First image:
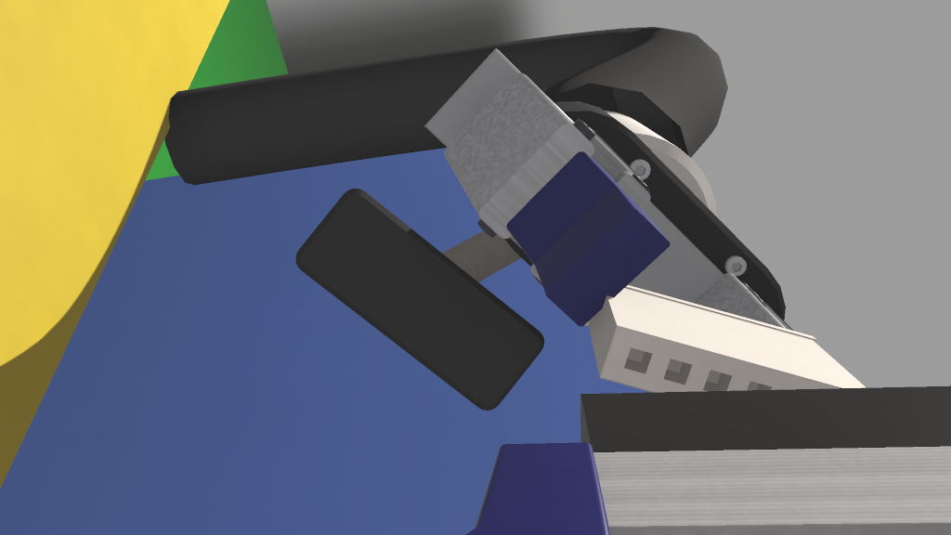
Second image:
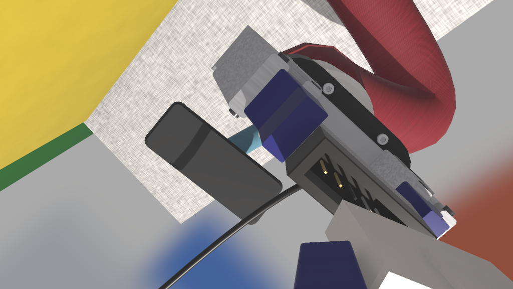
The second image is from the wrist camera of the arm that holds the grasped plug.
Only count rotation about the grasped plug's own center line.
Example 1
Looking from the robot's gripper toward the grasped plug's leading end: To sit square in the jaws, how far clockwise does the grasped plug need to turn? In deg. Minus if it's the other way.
-28.8
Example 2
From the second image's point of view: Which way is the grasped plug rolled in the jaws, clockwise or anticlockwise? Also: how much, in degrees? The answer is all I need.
clockwise, 28.8°
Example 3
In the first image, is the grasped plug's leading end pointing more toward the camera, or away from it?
toward
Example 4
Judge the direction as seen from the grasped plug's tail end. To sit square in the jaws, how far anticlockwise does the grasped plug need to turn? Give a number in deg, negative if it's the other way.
28.8
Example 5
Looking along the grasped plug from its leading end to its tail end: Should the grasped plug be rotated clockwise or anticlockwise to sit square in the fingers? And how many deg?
clockwise, 28.8°
